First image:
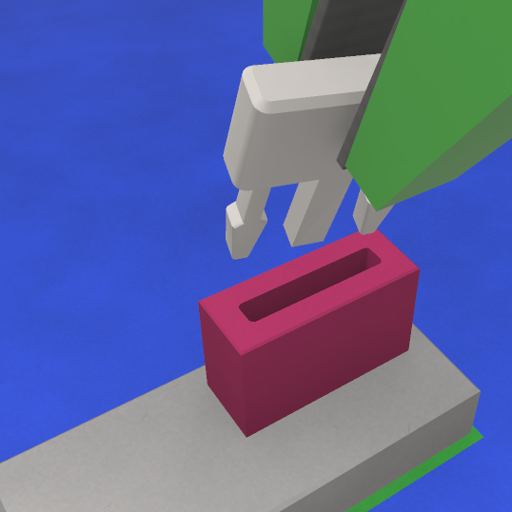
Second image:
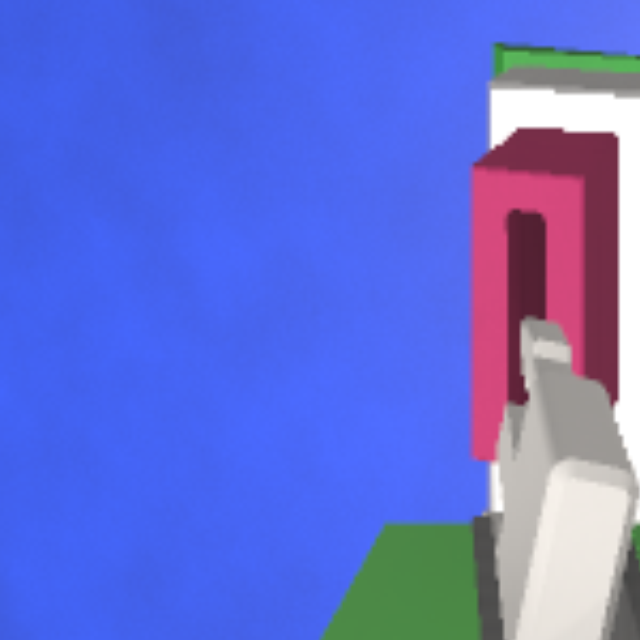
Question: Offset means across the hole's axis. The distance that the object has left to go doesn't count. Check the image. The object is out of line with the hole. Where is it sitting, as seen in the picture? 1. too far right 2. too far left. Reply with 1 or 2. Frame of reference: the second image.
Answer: 1

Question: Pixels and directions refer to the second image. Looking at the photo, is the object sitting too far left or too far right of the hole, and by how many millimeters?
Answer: Too far right, 4 mm

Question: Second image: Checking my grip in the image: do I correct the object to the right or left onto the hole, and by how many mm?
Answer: Left, 4 mm

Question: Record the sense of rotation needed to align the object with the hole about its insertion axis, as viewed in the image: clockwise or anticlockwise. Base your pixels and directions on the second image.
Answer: anticlockwise

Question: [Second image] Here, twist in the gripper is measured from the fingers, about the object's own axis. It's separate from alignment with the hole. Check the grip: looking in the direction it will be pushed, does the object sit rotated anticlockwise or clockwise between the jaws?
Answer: It sits rotated clockwise between the jaws.

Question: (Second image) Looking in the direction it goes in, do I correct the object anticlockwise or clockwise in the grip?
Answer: anticlockwise

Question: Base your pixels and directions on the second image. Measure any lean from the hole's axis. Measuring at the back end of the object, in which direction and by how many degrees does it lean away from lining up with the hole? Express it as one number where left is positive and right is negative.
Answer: -20.5°

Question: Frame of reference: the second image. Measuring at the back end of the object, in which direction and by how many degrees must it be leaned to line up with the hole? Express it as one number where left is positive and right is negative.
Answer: +20.5°

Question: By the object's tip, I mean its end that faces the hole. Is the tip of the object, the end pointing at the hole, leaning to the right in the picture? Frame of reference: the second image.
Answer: No

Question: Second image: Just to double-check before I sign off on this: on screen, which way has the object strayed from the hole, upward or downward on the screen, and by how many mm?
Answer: Downward, 5 mm

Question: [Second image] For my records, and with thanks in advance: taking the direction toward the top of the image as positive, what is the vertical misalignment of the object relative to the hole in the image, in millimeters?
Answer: -5 mm
